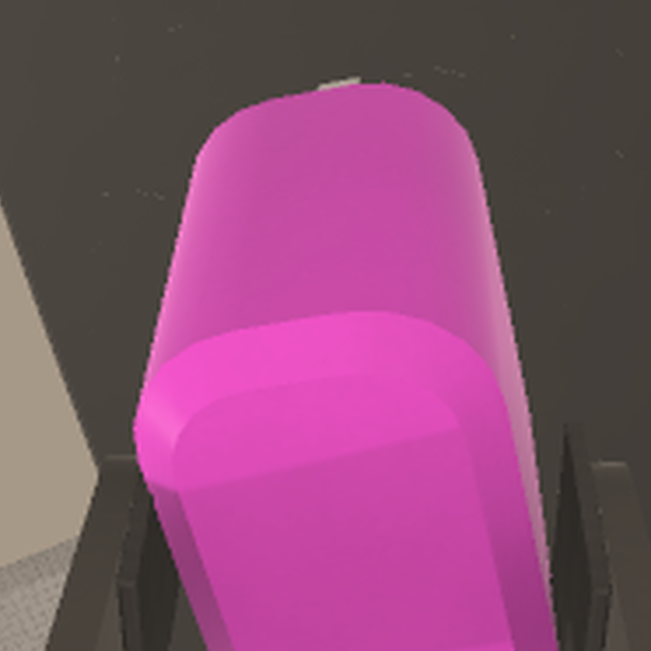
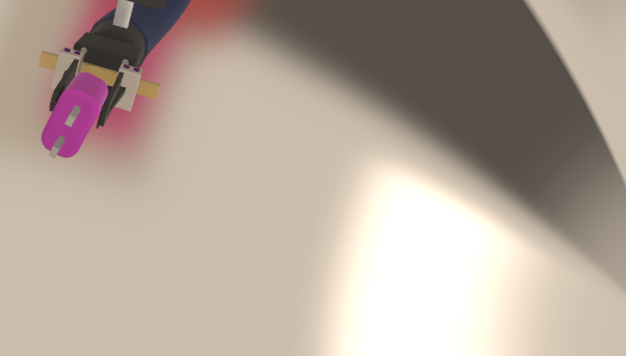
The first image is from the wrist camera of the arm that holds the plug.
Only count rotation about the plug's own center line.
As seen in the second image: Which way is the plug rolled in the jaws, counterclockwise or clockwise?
clockwise
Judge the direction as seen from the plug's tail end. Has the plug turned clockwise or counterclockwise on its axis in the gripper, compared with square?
counterclockwise
